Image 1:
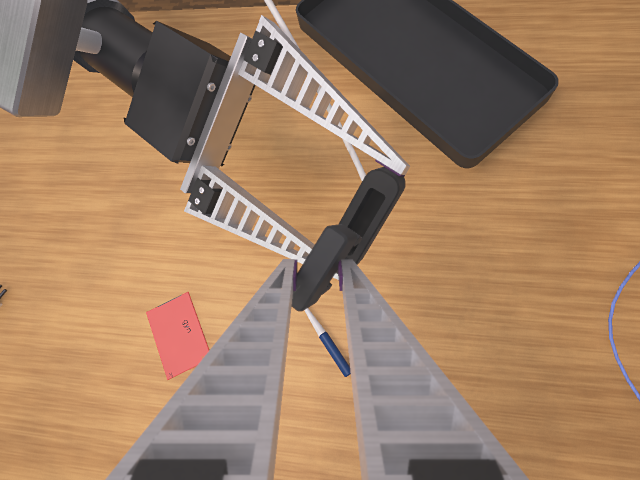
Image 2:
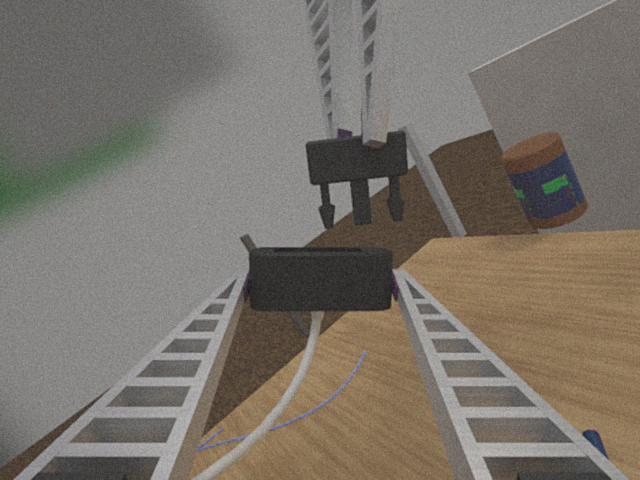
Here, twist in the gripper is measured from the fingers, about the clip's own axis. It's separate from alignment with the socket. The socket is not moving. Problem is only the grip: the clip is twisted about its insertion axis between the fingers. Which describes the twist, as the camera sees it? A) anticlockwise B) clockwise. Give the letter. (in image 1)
B
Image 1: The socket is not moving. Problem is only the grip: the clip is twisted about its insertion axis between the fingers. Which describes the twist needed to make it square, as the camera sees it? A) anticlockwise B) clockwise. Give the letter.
A
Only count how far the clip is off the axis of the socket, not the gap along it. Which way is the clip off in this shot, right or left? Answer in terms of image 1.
It's off to the left.
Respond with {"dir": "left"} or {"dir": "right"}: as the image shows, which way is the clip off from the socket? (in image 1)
{"dir": "left"}
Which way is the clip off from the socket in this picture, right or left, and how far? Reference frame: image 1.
Left, 7 mm
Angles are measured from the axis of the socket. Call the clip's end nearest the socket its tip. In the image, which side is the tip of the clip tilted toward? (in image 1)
Right
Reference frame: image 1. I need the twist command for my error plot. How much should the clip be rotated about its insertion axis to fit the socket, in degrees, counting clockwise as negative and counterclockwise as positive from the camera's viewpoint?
2°
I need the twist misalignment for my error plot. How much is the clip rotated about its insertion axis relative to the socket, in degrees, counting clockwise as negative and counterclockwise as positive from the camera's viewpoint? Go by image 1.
-2°
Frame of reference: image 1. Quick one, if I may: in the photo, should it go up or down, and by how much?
Up, 16 mm
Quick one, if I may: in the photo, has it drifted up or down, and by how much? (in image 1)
Down, 16 mm
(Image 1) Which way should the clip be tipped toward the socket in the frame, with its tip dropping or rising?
rising
